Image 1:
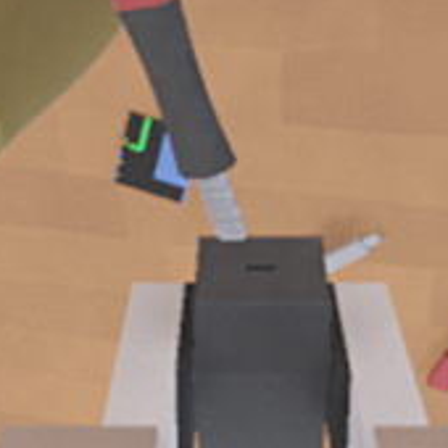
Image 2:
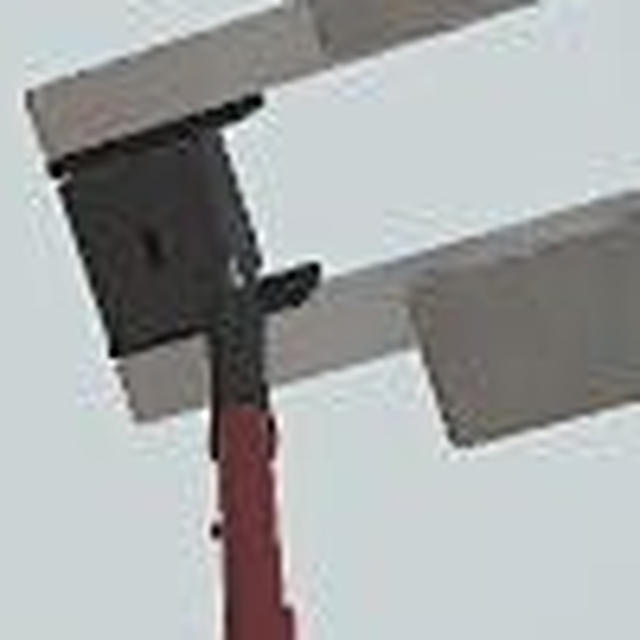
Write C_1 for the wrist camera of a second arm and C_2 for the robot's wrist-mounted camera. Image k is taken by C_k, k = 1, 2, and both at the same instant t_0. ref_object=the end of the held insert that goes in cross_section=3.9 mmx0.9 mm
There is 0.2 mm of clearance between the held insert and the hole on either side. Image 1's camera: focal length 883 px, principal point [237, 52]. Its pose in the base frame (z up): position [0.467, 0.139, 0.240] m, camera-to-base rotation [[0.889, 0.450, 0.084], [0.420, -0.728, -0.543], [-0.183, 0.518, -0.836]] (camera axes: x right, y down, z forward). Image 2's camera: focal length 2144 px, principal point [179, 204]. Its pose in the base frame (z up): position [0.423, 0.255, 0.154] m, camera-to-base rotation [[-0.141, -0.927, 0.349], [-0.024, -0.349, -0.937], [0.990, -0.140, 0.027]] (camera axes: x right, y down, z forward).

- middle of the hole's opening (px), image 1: [261, 266]
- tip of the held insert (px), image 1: [233, 237]
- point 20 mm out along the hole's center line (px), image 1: [263, 134]
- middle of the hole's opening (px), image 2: [152, 247]
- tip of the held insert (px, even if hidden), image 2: [232, 275]
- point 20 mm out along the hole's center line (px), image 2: [131, 279]
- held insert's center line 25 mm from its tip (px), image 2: [240, 402]
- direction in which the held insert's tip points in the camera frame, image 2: [0.00, -0.39, 0.92]
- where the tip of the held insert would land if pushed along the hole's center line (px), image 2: [237, 259]
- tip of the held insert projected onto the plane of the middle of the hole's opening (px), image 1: [233, 305]
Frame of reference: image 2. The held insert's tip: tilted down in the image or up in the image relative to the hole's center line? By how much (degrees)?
16 deg up
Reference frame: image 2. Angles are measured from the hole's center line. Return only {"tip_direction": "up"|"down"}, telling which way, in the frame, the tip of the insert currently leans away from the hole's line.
{"tip_direction": "up"}
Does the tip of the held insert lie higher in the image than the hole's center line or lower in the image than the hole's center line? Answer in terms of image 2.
lower
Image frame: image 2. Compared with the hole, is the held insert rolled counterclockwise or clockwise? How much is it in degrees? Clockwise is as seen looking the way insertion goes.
Hard to tell from this view: somewhere between 25 deg clockwise and 7 deg counterclockwise. I'd look again from closer, or from another side.
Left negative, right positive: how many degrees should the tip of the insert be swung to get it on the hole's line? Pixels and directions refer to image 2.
5°
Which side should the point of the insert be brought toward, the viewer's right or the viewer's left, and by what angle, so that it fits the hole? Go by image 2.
The viewer's right, 5°
